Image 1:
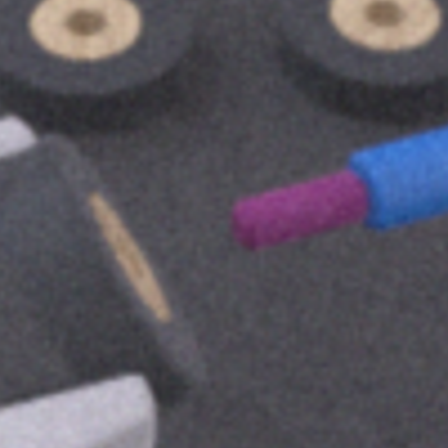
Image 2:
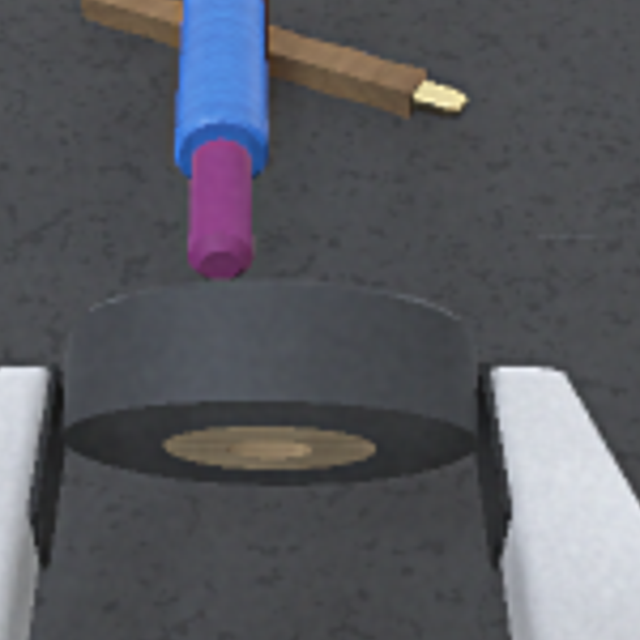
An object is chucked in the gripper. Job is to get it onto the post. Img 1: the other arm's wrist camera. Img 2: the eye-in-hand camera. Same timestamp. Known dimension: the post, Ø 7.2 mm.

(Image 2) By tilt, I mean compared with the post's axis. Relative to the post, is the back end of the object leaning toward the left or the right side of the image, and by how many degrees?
Toward the left side, 2 degrees

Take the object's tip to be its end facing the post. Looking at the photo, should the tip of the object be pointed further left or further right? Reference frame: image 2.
It should be pointed further left.
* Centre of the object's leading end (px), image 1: (130, 256)

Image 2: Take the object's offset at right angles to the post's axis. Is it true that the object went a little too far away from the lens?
No

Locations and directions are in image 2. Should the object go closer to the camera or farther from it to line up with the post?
Farther
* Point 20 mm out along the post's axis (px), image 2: (219, 404)
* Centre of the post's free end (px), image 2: (220, 265)
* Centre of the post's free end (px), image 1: (236, 228)

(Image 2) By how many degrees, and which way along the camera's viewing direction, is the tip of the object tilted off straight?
27° toward the camera

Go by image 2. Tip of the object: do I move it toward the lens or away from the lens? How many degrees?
Away from the lens, 27°
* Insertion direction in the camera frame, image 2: [-0.02, -0.52, 0.85]
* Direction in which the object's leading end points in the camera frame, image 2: [0.02, -0.85, 0.52]
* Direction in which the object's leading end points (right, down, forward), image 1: [0.85, -0.53, -0.08]
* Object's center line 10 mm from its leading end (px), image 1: (65, 296)
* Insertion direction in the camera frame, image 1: [0.94, -0.22, 0.26]
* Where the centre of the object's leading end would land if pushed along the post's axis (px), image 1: (253, 222)
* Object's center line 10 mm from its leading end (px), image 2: (269, 442)

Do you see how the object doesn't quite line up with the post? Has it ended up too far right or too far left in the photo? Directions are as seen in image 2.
It's ended up too far right.

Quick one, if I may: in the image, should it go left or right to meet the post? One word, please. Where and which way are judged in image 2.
left
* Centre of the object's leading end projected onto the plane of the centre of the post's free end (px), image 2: (267, 221)
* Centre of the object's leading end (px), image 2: (271, 341)

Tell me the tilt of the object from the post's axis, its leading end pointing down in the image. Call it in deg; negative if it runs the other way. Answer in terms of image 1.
-15

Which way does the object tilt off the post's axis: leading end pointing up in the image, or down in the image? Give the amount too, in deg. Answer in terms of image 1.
15° up
